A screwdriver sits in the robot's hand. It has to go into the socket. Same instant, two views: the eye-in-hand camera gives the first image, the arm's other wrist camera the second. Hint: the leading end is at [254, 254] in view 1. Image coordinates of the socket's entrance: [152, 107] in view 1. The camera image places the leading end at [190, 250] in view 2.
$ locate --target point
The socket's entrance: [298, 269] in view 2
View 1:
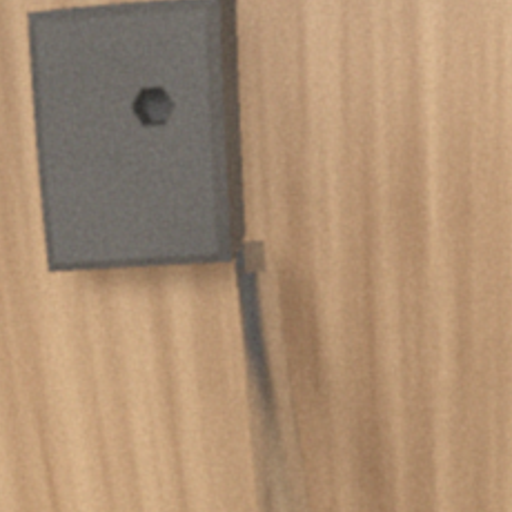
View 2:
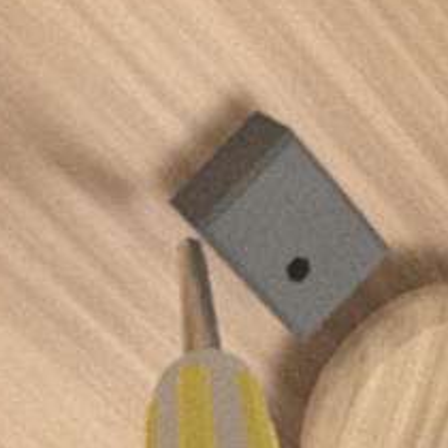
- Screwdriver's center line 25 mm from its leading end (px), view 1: [264, 347]
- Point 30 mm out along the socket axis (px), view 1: [103, 134]
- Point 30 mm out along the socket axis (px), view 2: [358, 321]
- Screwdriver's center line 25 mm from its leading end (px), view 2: [194, 280]
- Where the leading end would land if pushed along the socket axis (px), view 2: [189, 248]
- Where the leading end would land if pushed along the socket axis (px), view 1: [254, 253]

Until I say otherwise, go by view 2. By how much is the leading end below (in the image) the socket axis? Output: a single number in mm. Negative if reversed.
-5

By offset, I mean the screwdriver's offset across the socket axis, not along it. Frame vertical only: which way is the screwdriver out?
Toward the top

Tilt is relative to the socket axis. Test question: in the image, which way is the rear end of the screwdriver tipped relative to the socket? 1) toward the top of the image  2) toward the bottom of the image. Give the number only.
1
